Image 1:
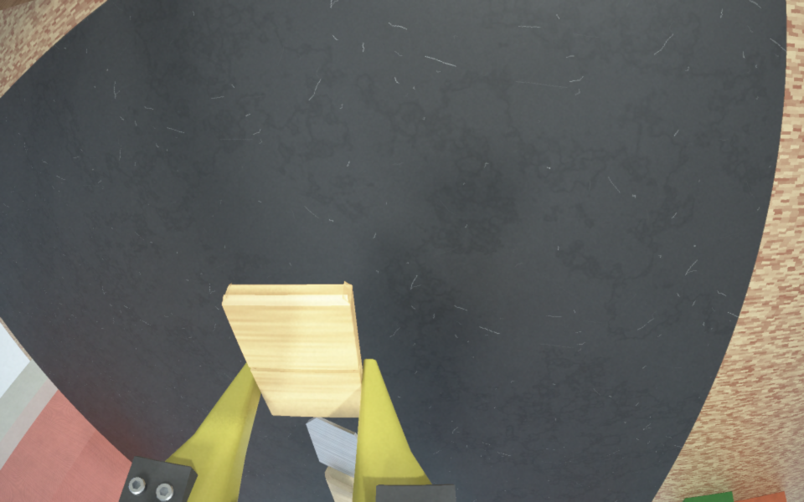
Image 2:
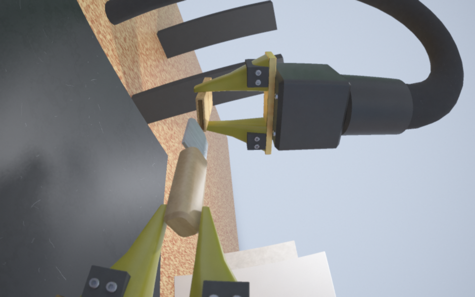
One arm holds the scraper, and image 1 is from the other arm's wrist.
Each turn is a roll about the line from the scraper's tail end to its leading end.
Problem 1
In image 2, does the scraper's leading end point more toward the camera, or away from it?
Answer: away
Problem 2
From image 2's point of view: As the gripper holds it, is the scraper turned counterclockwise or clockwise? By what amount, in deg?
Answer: counterclockwise, 26 degrees
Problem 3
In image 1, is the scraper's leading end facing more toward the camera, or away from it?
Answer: toward
